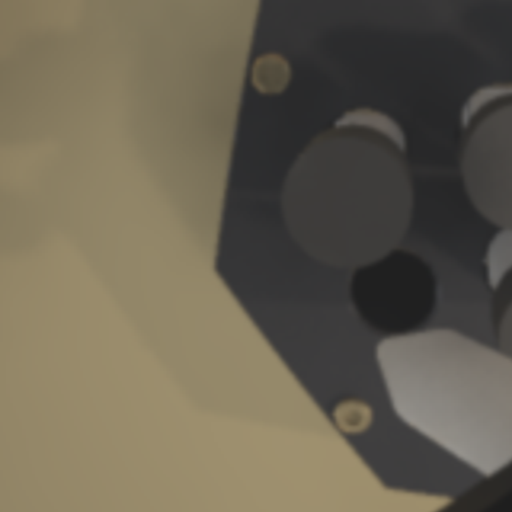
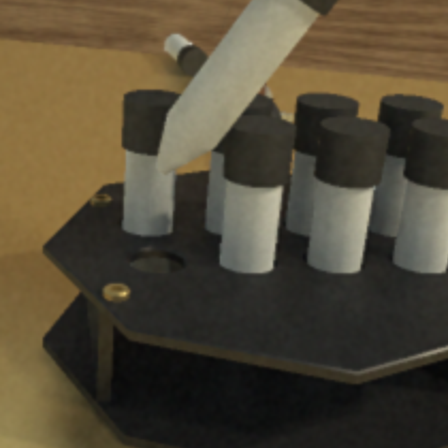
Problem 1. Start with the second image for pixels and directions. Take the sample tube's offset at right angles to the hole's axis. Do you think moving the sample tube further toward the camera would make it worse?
Yes
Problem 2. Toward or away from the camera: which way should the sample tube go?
Away from the camera
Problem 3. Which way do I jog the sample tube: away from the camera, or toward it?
away
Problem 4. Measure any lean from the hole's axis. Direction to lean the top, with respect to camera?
Away from the camera.
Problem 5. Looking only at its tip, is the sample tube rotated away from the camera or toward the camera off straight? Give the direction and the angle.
Away from the camera, 3°
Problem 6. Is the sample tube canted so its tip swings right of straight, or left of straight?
Left
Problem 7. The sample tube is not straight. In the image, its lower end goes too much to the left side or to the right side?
left
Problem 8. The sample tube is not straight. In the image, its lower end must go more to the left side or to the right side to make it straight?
right
